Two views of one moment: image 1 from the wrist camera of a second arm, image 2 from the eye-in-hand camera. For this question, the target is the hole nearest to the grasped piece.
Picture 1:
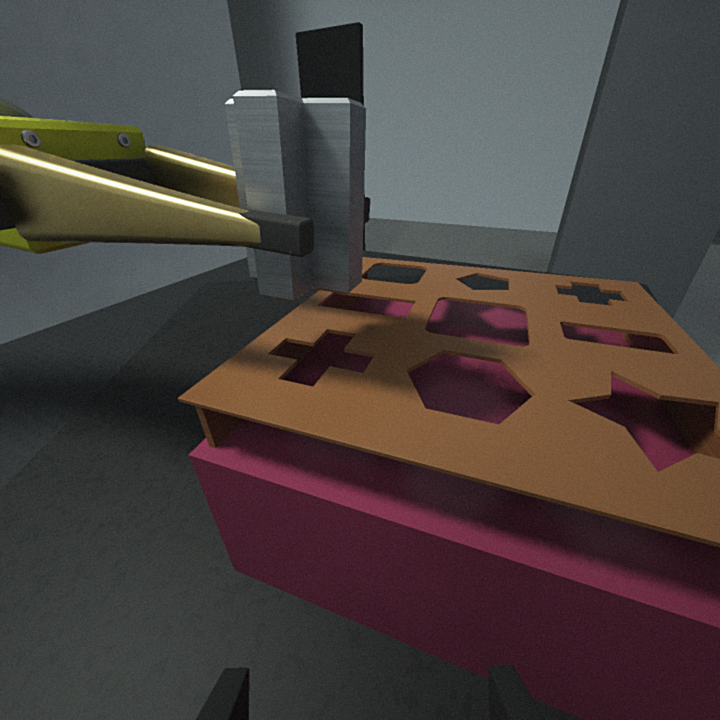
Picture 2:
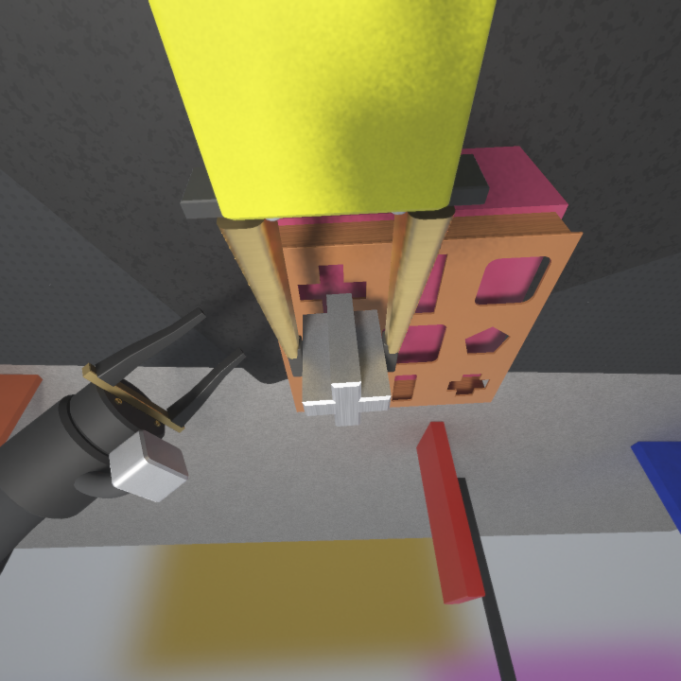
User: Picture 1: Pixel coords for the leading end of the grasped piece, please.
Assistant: [306, 282]
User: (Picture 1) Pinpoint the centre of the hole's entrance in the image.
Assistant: [321, 353]
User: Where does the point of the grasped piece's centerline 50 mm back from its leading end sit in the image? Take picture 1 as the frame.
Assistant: [296, 118]
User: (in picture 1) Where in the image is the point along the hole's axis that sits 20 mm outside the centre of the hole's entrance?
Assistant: [317, 307]
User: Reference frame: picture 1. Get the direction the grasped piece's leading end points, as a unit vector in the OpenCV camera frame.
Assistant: [-0.03, 0.86, 0.50]
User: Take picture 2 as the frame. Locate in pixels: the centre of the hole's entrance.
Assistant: [332, 292]
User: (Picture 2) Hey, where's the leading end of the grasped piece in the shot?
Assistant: [340, 318]
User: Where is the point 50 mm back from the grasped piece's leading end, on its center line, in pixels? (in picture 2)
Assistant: [346, 399]
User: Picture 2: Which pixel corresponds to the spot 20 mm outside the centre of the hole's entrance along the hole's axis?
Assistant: [333, 315]
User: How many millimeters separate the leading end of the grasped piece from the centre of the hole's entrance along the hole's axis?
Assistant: 27.6 mm
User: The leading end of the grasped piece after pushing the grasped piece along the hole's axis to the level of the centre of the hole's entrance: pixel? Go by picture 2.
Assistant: [338, 284]
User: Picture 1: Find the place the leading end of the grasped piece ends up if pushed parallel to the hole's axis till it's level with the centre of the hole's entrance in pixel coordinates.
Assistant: [312, 347]
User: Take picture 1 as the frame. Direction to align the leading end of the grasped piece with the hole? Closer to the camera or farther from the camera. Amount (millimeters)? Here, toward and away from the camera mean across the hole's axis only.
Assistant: Closer, 6.1 mm
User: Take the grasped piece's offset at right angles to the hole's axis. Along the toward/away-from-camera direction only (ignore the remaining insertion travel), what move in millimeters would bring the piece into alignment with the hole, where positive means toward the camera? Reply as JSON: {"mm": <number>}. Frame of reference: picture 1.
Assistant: {"mm": 6.1}
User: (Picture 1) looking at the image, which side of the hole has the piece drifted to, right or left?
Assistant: left
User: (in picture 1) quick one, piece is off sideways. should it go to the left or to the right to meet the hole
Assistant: to the right
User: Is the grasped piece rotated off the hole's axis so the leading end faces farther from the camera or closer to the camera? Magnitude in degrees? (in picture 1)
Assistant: 0°
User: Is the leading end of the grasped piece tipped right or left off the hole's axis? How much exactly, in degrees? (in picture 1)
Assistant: Left, 2°
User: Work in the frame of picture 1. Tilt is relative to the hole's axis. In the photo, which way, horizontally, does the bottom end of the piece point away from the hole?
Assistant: Left
